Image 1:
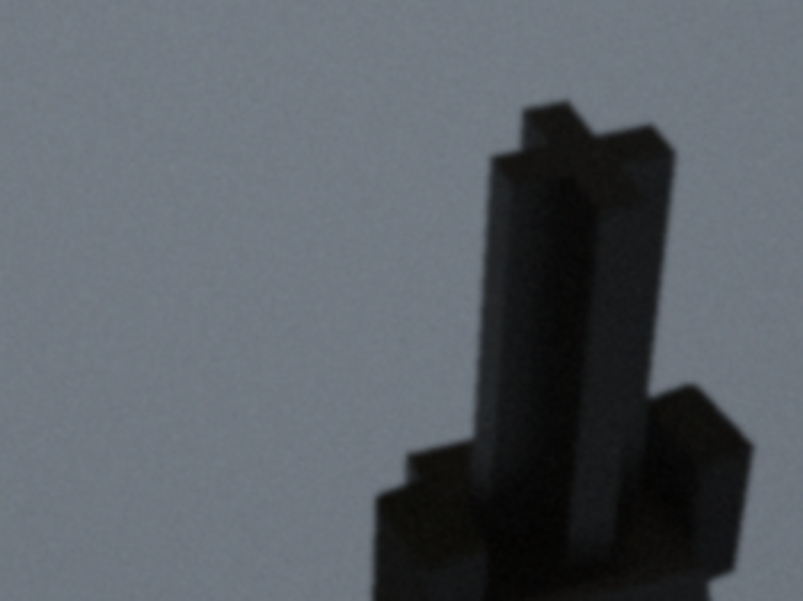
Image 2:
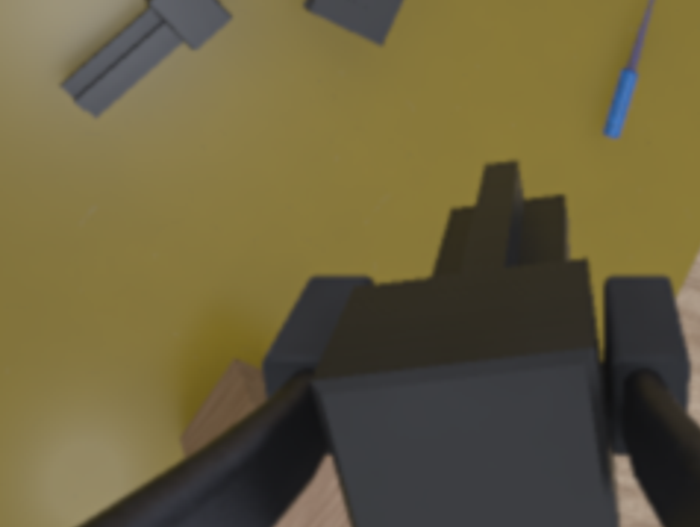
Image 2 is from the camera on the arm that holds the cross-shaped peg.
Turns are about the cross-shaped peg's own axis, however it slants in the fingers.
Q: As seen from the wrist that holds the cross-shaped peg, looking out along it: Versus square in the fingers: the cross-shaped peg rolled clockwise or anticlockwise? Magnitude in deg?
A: anticlockwise, 8 degrees
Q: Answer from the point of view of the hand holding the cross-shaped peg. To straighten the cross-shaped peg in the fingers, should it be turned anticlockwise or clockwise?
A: clockwise
